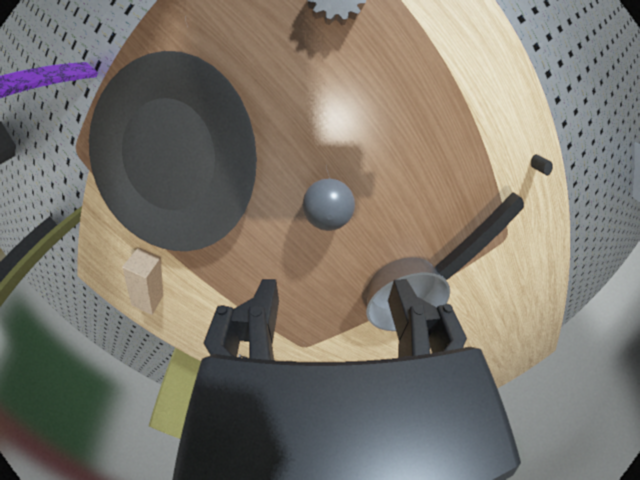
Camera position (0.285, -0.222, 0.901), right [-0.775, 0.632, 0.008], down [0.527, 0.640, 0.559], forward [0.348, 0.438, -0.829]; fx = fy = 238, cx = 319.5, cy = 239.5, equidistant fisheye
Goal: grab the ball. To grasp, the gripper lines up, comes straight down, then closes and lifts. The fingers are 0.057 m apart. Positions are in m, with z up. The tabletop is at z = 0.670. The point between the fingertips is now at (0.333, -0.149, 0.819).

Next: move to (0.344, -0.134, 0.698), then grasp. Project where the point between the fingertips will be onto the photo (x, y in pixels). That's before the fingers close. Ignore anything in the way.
(328, 212)

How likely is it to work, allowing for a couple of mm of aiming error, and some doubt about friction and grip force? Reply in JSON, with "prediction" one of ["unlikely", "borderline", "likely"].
{"prediction": "likely"}
